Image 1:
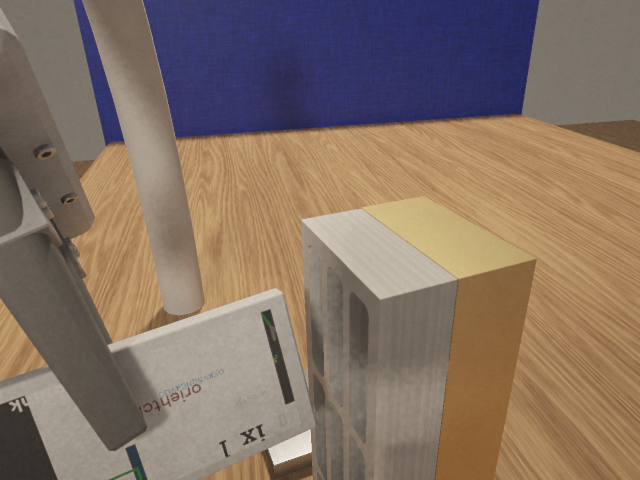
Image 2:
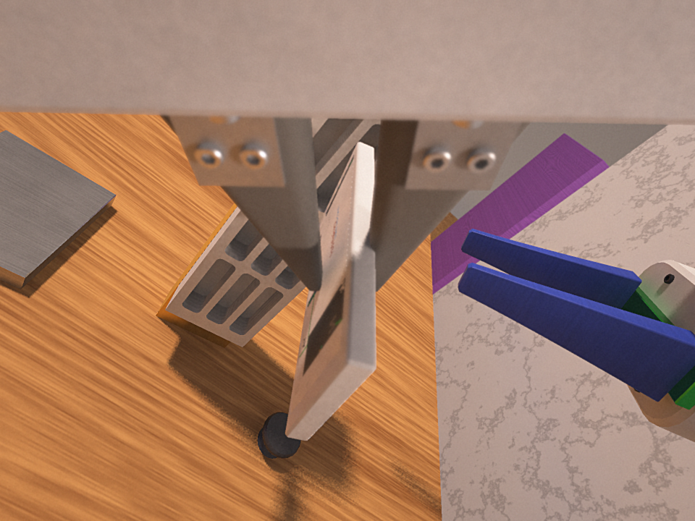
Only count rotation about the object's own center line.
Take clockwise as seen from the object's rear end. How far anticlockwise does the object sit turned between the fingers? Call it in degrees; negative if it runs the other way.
-22

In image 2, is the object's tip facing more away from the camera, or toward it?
Away

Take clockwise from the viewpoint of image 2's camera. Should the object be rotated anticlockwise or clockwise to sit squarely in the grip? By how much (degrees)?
Anticlockwise, 22°
